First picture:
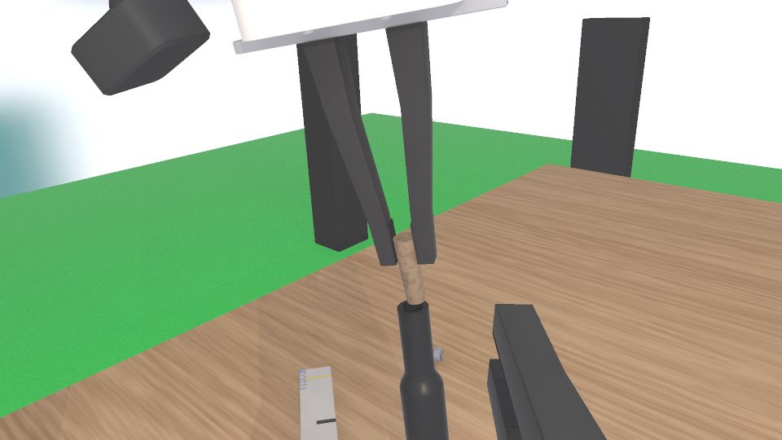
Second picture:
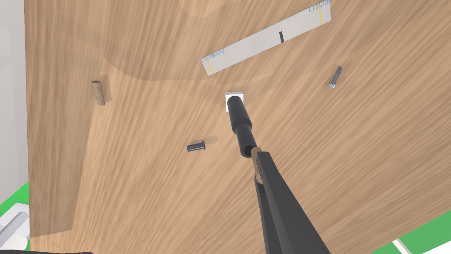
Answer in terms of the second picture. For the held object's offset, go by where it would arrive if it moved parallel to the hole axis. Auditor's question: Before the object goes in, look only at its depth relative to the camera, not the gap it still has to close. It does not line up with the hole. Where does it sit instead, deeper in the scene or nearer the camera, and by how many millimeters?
Deeper in the scene, 3 mm
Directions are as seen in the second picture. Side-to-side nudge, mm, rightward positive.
-6 mm
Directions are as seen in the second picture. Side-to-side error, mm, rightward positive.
6 mm
